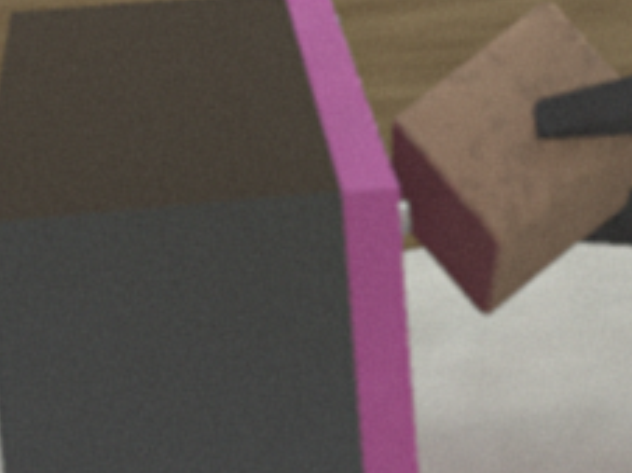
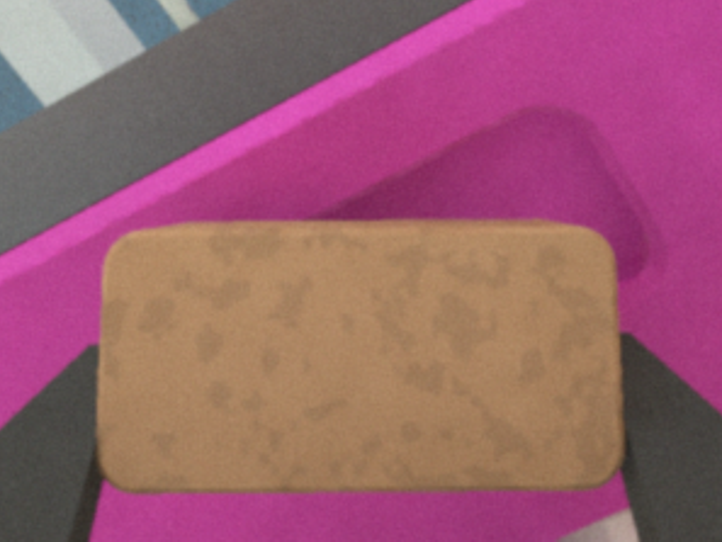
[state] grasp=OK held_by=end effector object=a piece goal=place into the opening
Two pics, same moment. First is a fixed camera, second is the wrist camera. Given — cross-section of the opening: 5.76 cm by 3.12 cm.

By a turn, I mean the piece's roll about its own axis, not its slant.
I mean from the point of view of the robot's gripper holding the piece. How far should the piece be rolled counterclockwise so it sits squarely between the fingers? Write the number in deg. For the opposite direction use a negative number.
0.5

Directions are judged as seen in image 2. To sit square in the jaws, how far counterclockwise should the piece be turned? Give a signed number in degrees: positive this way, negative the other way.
0.5

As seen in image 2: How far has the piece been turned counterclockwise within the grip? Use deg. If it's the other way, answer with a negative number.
-0.5
